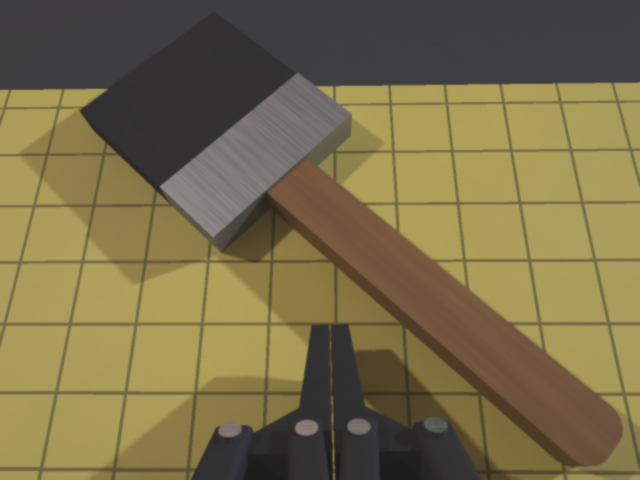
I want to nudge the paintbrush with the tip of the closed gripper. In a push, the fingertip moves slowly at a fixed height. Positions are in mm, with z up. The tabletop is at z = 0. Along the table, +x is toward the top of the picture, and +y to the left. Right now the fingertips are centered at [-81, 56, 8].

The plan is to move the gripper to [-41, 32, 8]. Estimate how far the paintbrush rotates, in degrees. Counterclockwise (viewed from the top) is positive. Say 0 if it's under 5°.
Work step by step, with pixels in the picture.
The push goes from [330, 350] to [405, 225].
In the picture, it goes mostly up.
The center of mass is at [285, 180].
The push's line passes right of the center of mass.
Pushing up, right of the center of mass, turns it counterclockwise.
Answer: 18
